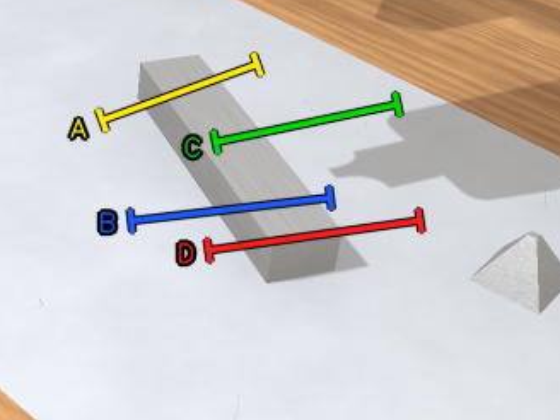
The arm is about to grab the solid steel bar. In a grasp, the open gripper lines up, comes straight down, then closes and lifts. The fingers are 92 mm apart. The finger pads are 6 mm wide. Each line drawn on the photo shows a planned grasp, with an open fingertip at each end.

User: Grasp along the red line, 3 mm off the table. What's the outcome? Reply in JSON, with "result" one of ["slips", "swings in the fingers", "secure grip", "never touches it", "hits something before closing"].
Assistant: {"result": "swings in the fingers"}
